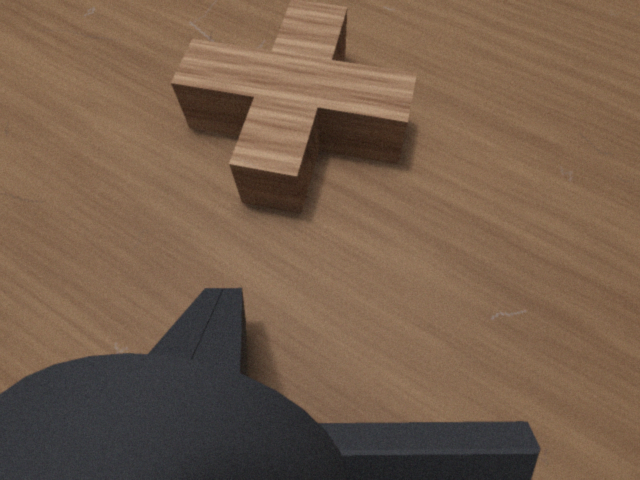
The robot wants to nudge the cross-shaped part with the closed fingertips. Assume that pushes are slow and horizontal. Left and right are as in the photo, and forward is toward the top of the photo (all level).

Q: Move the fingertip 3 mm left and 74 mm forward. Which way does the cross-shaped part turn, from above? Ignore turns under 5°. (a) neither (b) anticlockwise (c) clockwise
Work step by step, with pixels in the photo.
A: The push goes from [226, 302] to [236, 87].
In the photo, it goes mostly up.
The center of mass is at [295, 102]. Projected to the push's height, it's at [295, 92].
The push's line passes left of the center of mass.
Pushing up, left of the center of mass, turns it clockwise.
Answer: c
